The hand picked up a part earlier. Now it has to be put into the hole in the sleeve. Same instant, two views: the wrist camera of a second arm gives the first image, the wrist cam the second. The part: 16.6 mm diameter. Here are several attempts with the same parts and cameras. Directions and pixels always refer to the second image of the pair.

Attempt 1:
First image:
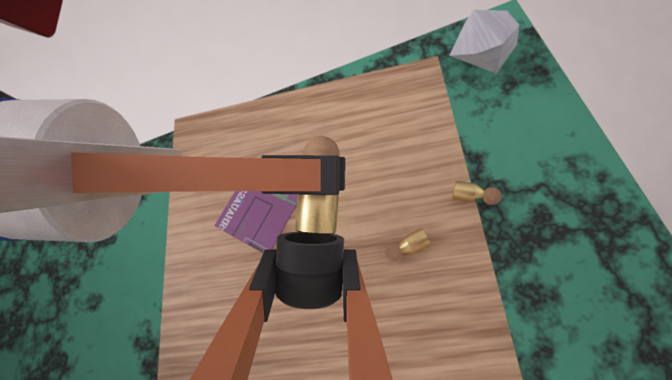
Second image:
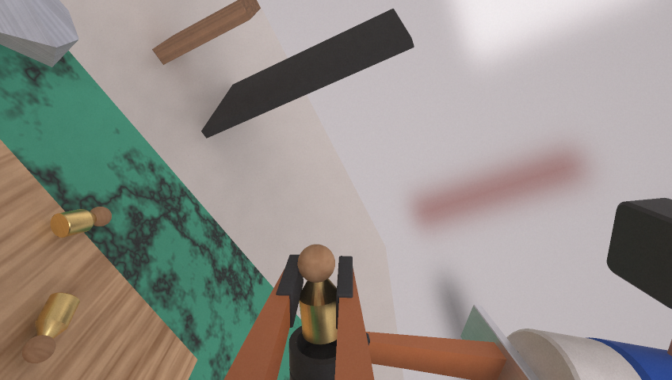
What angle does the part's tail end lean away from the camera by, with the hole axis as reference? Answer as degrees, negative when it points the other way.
2
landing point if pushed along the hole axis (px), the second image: [322, 337]
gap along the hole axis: 2.7 mm

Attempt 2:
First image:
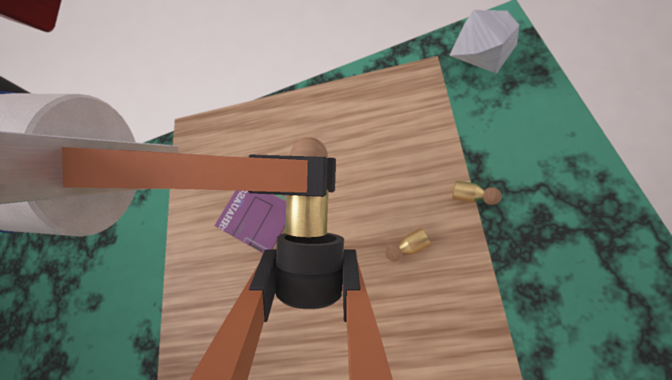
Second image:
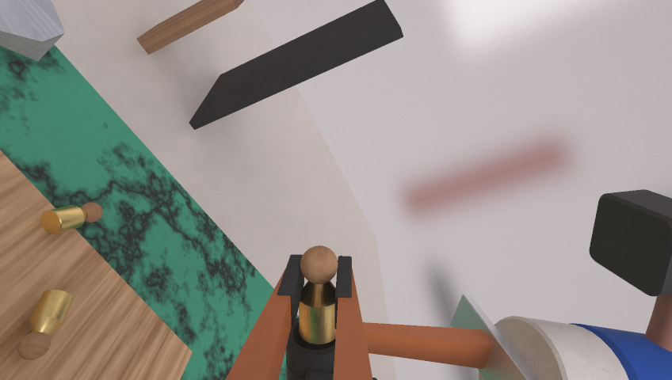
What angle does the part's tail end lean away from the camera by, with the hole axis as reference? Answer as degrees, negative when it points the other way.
0
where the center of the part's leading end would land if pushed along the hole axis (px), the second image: [319, 334]
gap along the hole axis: 1.7 mm

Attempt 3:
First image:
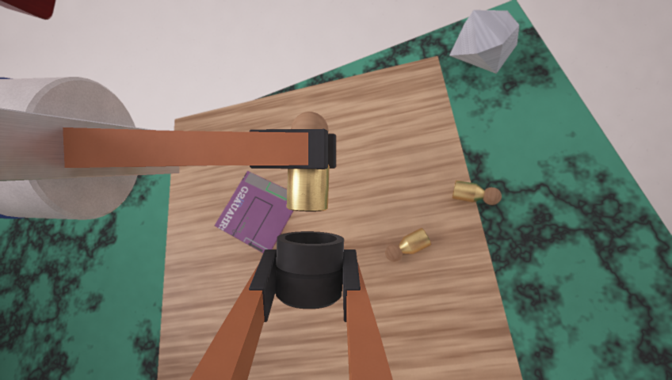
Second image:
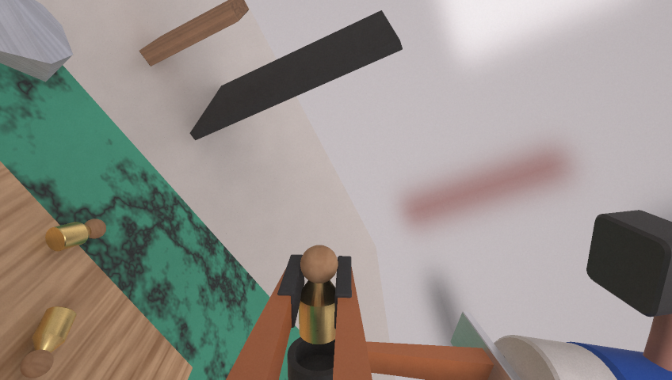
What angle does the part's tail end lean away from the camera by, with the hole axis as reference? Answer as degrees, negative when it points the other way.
0
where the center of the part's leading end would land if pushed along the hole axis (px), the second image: [319, 355]
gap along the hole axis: 11.8 mm

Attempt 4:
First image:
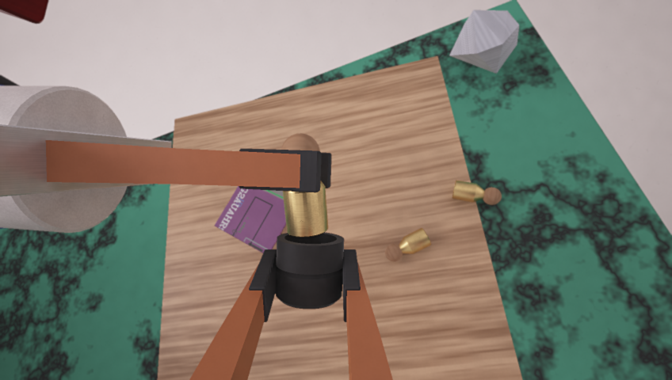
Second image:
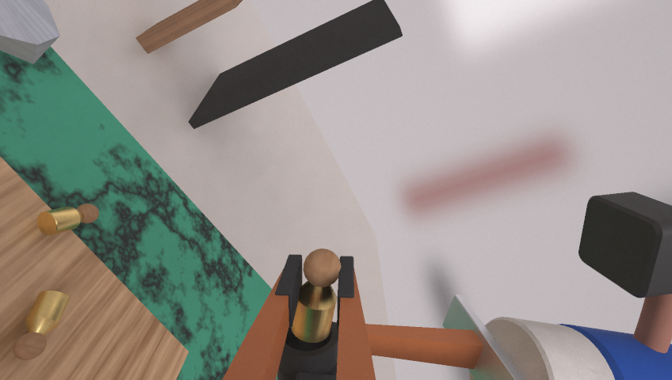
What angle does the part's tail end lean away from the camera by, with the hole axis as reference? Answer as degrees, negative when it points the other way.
-6
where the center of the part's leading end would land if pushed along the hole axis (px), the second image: [310, 335]
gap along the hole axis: 3.3 mm

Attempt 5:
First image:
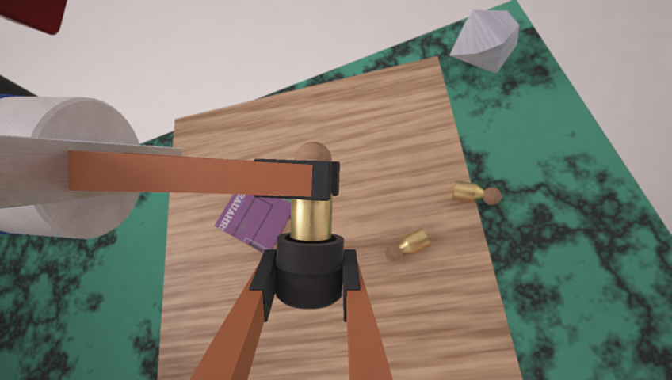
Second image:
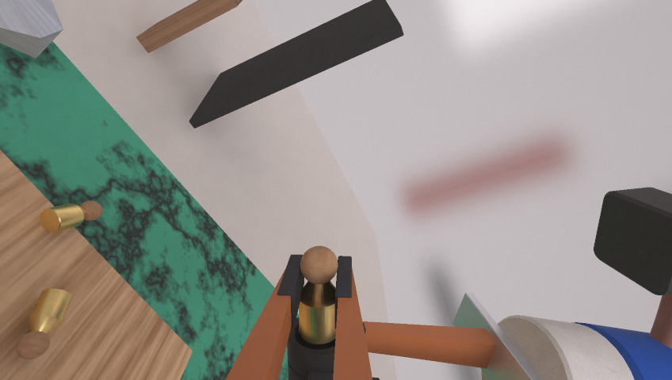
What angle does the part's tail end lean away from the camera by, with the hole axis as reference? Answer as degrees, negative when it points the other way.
0
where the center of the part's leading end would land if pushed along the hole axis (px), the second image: [319, 331]
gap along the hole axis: 0.2 mm

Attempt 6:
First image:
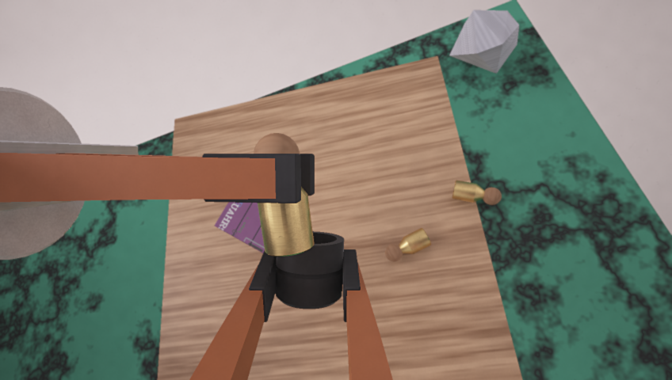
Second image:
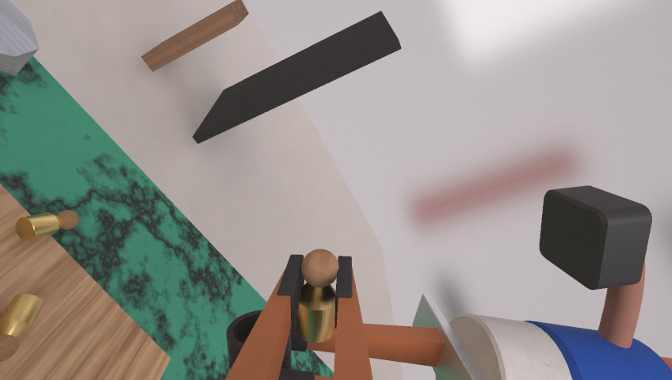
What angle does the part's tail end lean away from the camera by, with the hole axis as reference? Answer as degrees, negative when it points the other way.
-9
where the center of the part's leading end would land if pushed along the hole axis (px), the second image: [314, 331]
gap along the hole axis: 1.5 mm
